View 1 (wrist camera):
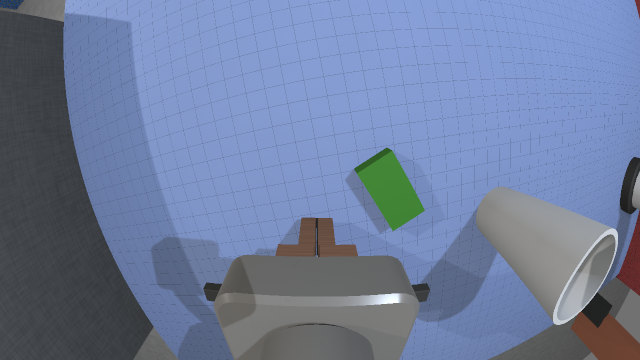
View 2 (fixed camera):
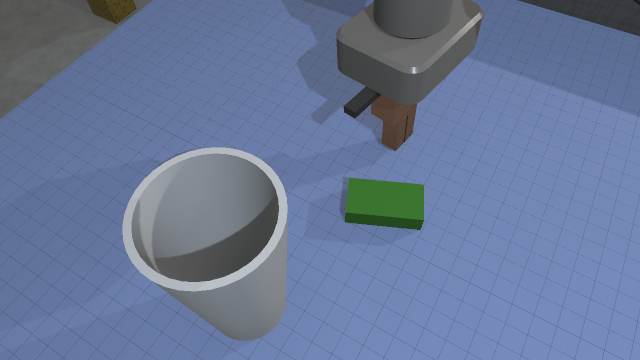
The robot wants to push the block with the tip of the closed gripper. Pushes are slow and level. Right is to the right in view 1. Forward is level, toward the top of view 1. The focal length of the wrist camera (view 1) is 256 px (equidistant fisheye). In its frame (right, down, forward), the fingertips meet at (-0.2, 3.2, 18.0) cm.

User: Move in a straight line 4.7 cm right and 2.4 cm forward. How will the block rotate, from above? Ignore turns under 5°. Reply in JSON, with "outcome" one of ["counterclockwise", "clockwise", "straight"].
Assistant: {"outcome": "straight"}
